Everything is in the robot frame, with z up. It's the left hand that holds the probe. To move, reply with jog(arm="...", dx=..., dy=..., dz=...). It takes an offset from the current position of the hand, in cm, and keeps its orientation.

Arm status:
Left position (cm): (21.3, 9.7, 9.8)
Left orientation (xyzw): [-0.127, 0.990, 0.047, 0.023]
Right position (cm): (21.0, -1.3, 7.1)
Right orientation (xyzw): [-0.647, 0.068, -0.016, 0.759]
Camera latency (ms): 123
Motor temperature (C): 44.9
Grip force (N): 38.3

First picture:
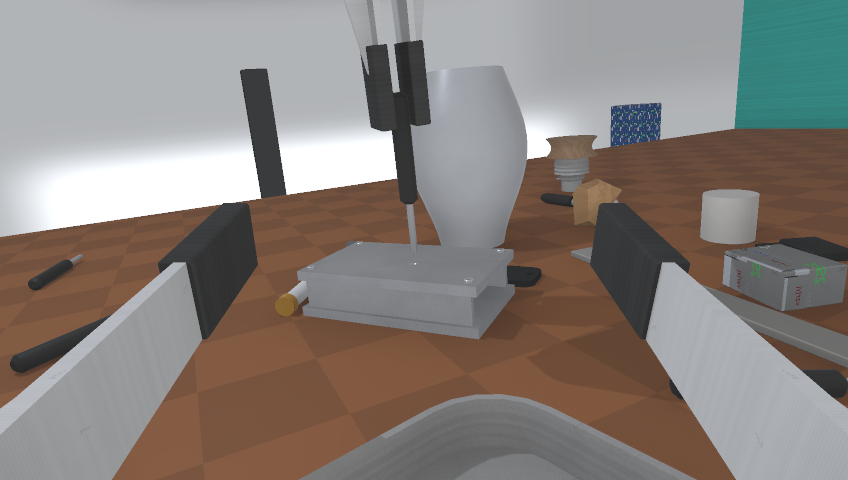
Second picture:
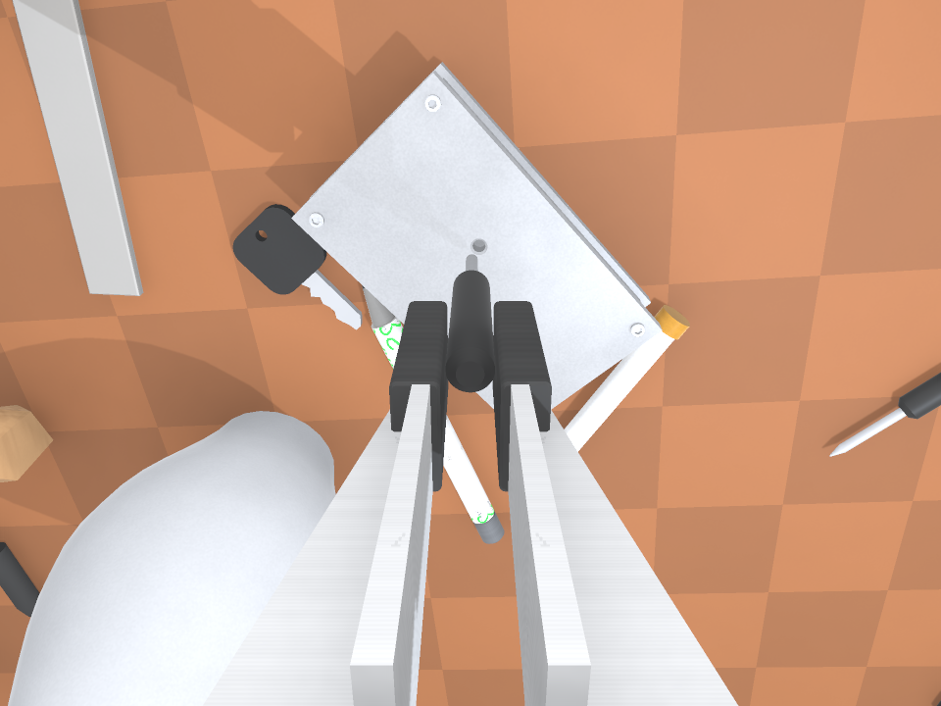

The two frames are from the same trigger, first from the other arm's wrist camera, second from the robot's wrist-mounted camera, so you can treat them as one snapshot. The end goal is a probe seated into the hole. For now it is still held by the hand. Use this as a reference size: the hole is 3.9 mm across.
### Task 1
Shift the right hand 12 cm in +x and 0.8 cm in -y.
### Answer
jog(arm="right", dx=12.0, dy=-0.8, dz=0.0)

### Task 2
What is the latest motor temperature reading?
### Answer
44.9 C
